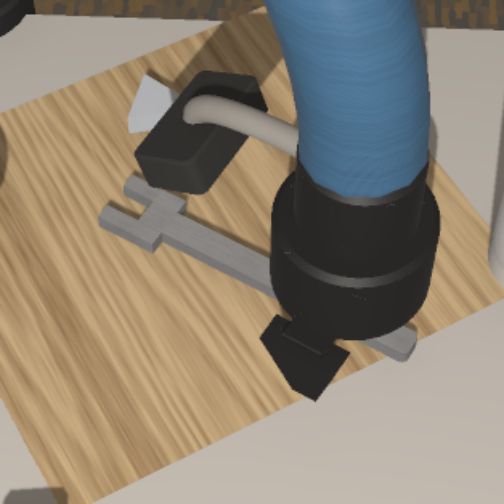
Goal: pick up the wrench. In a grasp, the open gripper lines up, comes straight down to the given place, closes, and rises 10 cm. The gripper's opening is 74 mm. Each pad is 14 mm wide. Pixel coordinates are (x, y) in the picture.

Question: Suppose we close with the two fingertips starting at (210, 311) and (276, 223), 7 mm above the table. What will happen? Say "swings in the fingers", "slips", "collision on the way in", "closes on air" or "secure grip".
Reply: secure grip
